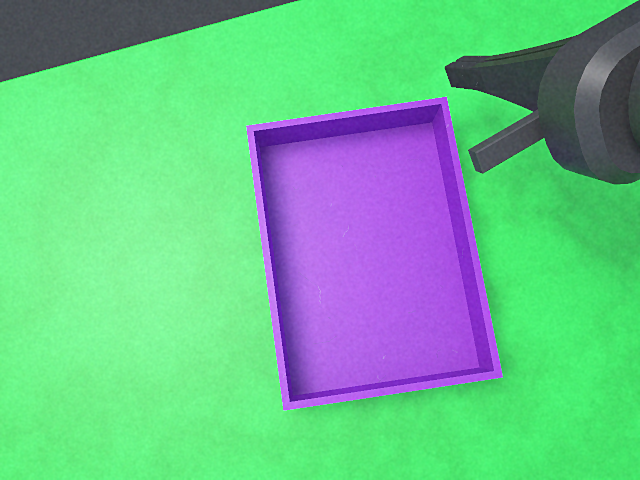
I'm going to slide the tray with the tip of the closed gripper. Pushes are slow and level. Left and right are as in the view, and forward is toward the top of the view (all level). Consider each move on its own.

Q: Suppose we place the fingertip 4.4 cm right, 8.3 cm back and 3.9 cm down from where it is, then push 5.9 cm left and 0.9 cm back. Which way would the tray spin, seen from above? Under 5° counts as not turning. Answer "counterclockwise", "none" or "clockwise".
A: none

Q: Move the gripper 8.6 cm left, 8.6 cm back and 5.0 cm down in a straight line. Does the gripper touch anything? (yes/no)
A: yes

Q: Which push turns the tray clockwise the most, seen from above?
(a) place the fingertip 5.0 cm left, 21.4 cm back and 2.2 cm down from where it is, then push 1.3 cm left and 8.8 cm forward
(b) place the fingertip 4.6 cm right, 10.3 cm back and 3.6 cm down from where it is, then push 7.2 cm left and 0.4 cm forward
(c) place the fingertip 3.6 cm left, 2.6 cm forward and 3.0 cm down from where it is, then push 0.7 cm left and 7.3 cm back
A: (a)

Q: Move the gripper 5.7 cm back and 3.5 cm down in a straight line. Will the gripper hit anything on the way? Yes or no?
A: Yes

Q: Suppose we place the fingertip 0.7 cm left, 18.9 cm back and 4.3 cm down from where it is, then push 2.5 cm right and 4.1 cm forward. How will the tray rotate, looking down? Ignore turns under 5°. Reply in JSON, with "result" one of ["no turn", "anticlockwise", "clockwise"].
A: {"result": "anticlockwise"}

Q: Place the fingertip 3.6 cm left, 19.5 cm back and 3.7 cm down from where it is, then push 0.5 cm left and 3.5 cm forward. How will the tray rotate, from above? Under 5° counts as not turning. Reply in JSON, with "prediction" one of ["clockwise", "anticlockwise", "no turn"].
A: {"prediction": "no turn"}

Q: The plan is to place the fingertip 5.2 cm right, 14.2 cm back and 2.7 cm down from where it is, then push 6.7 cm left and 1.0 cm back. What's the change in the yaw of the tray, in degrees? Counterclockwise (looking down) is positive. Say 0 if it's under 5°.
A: -18

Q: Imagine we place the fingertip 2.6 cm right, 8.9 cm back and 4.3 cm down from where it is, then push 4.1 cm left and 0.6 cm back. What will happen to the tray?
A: It slides along with almost no turn.

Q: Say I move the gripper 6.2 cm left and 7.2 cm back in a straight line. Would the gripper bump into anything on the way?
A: No
